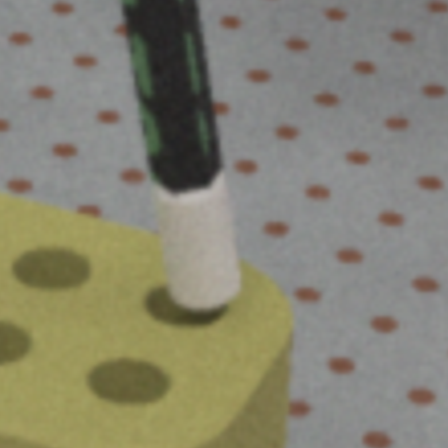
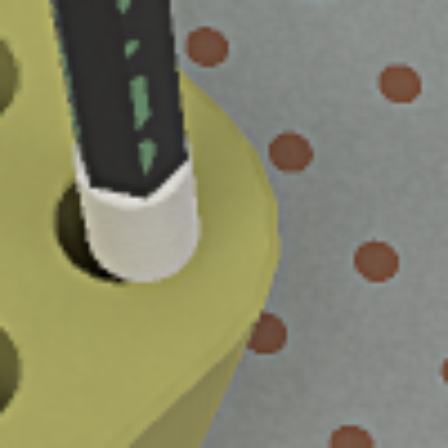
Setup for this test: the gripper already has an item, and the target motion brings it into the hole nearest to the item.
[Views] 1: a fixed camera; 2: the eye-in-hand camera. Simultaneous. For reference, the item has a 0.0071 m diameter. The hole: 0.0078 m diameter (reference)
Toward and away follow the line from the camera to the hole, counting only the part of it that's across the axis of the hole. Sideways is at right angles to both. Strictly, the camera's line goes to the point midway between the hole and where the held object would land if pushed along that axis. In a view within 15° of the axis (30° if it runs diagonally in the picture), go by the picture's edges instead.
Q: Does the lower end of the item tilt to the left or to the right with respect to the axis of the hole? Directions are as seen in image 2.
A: right
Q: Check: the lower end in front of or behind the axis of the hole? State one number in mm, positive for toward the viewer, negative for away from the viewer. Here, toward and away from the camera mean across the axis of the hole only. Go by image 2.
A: 1.0
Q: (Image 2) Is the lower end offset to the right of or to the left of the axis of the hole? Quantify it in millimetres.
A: 1.9 mm right
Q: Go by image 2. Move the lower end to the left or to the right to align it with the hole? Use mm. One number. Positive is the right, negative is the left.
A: -1.9
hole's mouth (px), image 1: [185, 303]
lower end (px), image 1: [206, 294]
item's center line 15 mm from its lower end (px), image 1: [185, 167]
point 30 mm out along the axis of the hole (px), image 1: [198, 32]
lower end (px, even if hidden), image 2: [144, 235]
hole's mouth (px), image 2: [116, 222]
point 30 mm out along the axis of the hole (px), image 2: [182, 27]
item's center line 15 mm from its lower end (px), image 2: [130, 143]
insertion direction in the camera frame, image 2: [0.00, 0.43, 0.90]
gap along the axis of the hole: 1.7 mm
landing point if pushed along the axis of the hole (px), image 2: [140, 245]
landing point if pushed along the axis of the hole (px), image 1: [205, 308]
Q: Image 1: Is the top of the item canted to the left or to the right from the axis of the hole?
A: left
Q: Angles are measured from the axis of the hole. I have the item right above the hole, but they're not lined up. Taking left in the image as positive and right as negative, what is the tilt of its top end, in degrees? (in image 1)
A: 10°
